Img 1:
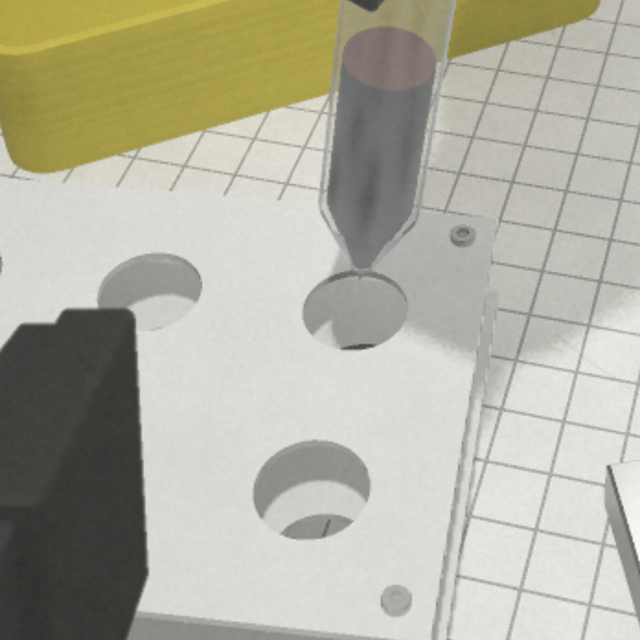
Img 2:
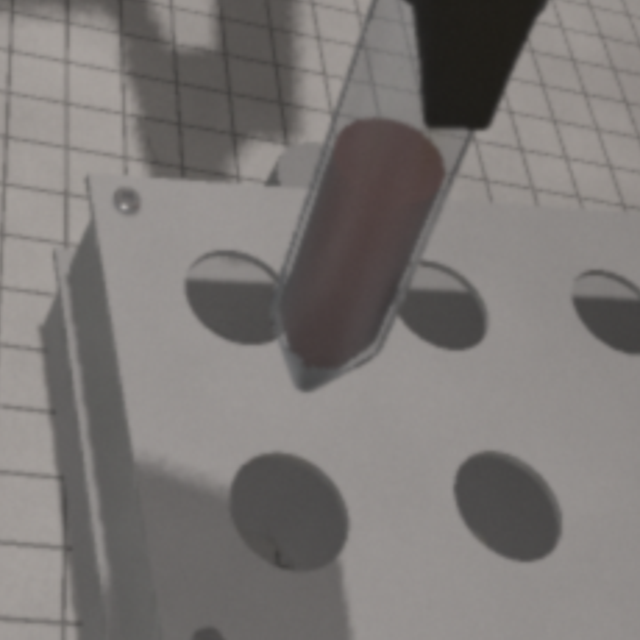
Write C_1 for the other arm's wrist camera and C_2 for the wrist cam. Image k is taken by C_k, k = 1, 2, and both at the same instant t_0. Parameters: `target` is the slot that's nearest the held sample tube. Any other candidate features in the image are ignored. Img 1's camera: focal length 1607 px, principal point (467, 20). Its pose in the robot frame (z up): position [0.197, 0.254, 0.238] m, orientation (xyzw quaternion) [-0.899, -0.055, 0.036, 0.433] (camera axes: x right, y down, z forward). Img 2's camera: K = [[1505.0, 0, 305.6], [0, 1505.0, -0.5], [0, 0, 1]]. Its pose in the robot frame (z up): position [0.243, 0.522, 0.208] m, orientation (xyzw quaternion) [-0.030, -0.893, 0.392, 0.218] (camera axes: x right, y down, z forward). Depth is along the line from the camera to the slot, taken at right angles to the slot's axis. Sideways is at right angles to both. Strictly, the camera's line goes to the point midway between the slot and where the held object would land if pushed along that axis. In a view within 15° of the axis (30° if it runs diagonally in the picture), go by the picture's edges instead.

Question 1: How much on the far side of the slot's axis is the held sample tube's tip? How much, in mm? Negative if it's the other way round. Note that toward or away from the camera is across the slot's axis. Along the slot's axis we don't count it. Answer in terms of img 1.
-8.4
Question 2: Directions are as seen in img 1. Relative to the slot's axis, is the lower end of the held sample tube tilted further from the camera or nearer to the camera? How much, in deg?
3.3° further
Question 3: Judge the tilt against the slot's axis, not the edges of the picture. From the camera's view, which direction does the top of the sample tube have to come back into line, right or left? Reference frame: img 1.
Left
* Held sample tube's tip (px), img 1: (361, 264)
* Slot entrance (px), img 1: (355, 309)
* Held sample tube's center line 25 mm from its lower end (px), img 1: (376, 151)
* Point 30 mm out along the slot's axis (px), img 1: (343, 179)
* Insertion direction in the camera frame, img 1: [0.02, 0.78, 0.62]
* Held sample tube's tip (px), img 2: (305, 380)
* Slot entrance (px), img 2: (289, 510)
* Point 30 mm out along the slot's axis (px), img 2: (376, 387)
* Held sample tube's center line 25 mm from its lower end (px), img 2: (350, 261)
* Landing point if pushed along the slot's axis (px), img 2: (253, 459)
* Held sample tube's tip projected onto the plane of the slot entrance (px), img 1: (368, 347)
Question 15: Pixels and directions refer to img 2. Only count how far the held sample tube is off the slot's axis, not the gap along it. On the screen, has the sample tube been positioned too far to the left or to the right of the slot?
It has been positioned too far to the left.
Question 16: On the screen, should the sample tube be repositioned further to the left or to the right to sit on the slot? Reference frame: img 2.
It should be repositioned further to the right.
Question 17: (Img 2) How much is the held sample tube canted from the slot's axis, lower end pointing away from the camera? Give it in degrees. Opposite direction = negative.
5.2
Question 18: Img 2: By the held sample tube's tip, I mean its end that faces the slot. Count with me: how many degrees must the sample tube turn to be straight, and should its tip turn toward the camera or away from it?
5.2 degrees, toward the camera.
